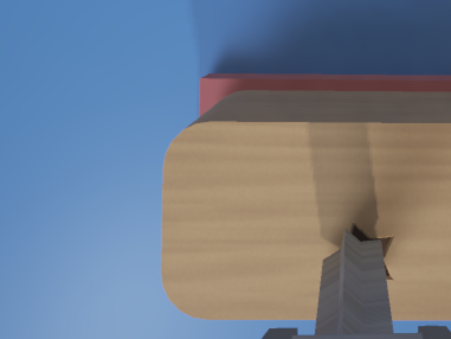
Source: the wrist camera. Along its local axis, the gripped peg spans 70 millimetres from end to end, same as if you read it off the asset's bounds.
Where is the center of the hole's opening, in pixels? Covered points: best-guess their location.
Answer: [364, 257]
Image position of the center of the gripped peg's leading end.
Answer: [355, 258]
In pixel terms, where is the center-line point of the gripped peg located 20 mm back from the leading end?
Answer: [356, 301]
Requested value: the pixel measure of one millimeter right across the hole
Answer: 4.3
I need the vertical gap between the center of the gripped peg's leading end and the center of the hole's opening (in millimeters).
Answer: 1.8 mm
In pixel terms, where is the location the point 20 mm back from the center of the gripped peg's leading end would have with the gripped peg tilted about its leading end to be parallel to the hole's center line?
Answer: [355, 304]
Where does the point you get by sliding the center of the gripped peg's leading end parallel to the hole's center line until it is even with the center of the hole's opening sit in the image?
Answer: [355, 254]
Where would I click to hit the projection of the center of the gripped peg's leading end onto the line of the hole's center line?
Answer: [364, 261]
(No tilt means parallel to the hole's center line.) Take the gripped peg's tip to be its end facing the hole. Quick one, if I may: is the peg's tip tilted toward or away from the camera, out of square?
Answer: Away
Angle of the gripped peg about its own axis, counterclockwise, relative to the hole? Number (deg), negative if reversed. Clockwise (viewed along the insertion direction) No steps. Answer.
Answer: 1
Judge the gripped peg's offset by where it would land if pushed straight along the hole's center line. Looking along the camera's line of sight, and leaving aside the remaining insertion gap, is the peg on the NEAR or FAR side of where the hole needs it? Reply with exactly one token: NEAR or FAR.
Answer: NEAR
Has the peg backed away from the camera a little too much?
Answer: No
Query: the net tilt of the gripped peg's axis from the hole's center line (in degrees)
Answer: 2 degrees
